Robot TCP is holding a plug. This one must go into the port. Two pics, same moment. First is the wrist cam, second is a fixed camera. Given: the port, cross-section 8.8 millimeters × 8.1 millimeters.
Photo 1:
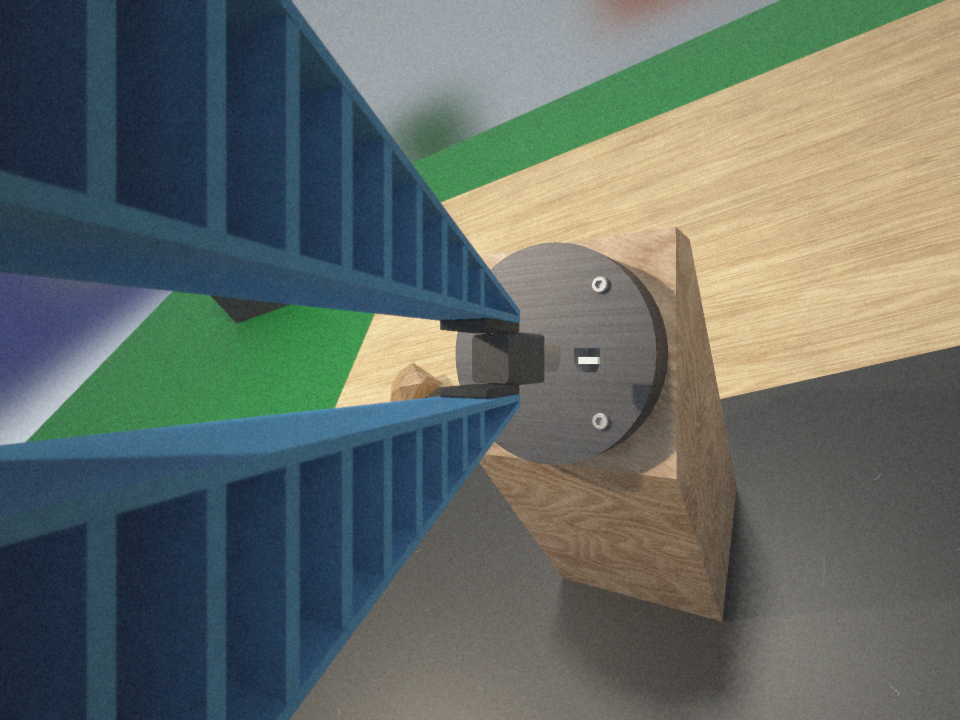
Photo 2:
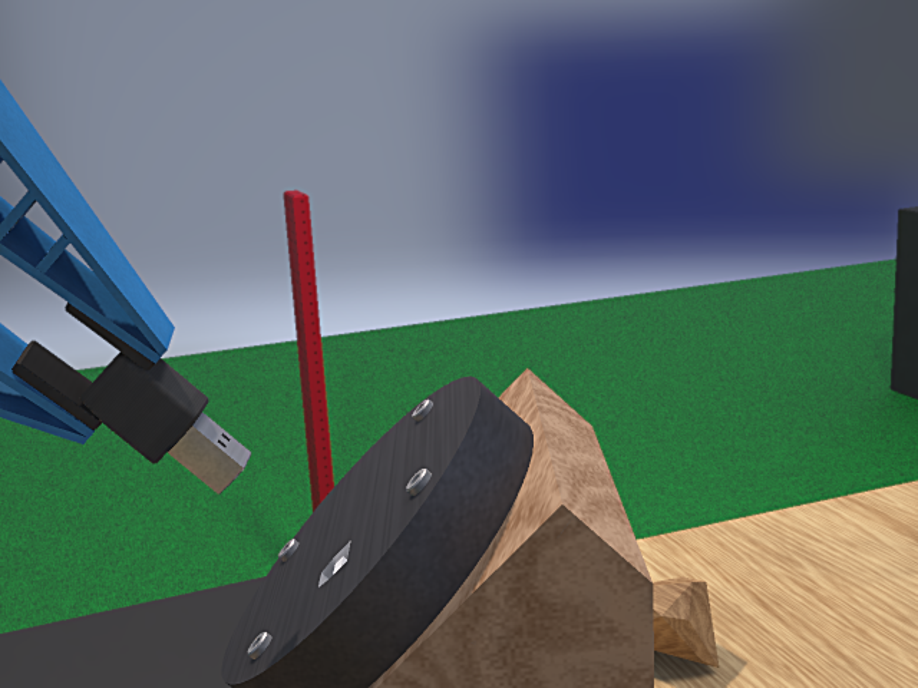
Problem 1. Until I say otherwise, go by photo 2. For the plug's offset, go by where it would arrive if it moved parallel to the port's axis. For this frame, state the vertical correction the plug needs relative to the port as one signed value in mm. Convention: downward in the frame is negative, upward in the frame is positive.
-1 mm
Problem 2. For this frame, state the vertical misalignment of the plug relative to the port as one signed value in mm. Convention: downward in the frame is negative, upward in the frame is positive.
+1 mm
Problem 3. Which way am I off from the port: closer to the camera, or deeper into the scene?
Deeper into the scene.
